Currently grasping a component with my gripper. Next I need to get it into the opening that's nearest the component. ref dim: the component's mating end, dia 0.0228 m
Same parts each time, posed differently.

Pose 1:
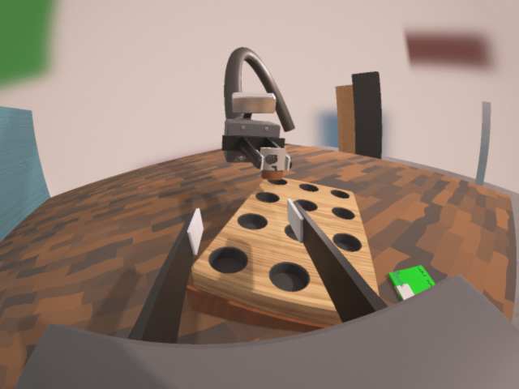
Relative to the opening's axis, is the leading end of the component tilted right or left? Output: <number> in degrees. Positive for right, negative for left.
4

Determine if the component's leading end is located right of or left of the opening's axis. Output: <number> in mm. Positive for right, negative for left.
2.1
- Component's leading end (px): (271, 178)
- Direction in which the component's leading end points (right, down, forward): [-0.03, 0.97, 0.26]
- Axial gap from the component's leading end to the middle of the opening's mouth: 19.3 mm

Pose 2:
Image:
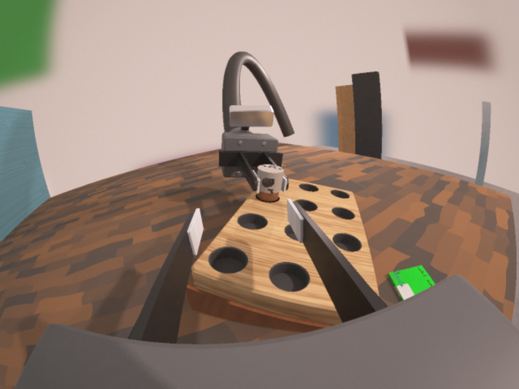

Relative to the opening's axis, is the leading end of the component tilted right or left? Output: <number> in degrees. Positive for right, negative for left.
0

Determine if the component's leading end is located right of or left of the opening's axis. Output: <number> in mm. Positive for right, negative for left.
0.0
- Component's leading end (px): (267, 196)
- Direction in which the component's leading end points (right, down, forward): [-0.09, 0.90, 0.42]
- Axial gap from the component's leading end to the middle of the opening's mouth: 0.4 mm

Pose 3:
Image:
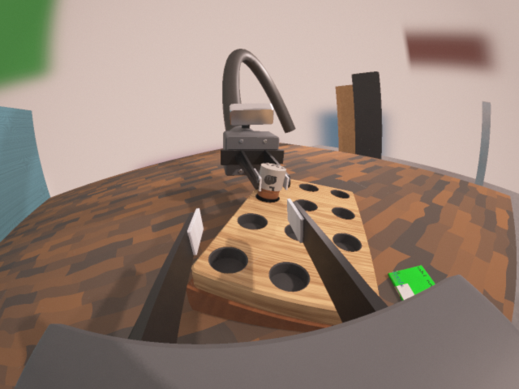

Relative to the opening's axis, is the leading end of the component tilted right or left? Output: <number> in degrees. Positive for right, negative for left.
-5

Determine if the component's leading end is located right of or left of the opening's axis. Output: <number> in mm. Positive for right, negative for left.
0.1
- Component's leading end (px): (267, 195)
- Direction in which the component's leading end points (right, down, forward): [-0.18, 0.91, 0.36]
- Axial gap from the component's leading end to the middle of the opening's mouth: 1.3 mm

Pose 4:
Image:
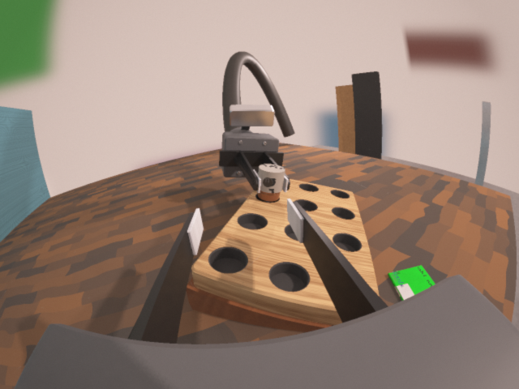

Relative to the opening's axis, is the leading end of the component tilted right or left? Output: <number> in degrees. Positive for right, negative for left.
0

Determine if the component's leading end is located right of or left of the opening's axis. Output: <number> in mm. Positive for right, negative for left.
1.0
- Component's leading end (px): (268, 196)
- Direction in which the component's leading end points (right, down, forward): [-0.09, 0.90, 0.42]
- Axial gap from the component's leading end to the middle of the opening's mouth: 1.5 mm

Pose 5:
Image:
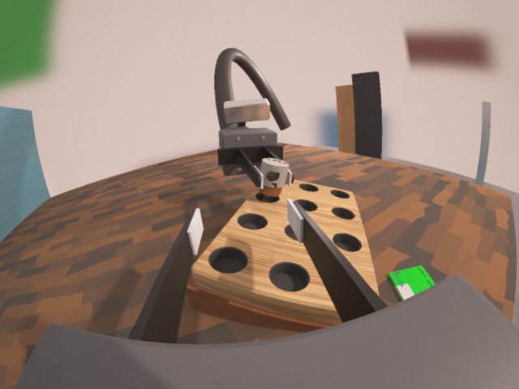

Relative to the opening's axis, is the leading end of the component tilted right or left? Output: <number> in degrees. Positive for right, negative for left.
-4

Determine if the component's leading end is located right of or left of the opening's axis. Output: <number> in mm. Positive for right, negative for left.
1.6
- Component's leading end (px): (269, 191)
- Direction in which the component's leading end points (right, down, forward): [-0.17, 0.90, 0.40]
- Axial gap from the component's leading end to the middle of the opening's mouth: 9.5 mm

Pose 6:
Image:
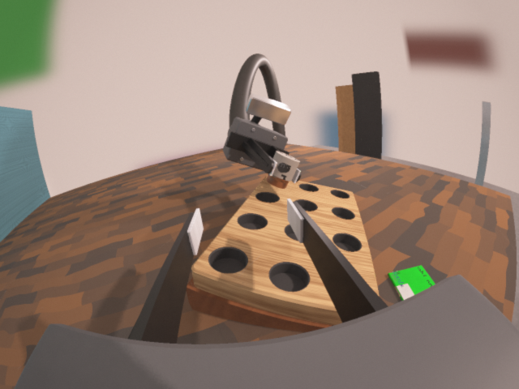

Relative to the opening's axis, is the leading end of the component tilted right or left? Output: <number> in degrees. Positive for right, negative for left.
-16

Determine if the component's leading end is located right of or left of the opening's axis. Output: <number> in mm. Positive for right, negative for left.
7.0
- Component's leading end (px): (275, 183)
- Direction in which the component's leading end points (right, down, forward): [-0.37, 0.87, 0.33]
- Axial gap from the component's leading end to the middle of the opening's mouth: 15.0 mm

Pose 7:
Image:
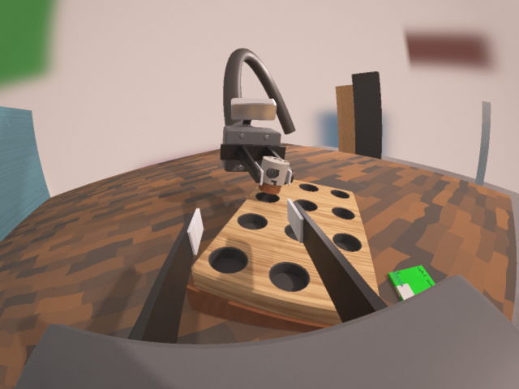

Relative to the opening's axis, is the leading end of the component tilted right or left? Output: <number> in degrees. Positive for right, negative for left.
-7

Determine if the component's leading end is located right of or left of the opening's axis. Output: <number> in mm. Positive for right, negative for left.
0.7
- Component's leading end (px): (269, 189)
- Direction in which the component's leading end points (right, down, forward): [-0.21, 0.91, 0.36]
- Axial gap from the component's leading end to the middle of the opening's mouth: 11.0 mm

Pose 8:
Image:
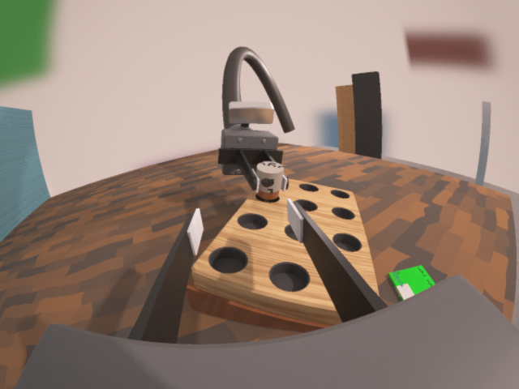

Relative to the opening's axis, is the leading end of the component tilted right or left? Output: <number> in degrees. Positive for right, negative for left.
2

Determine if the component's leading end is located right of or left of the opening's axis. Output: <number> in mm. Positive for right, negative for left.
0.1
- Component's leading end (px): (268, 194)
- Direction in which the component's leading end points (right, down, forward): [-0.05, 0.83, 0.55]
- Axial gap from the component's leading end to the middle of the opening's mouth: 3.8 mm
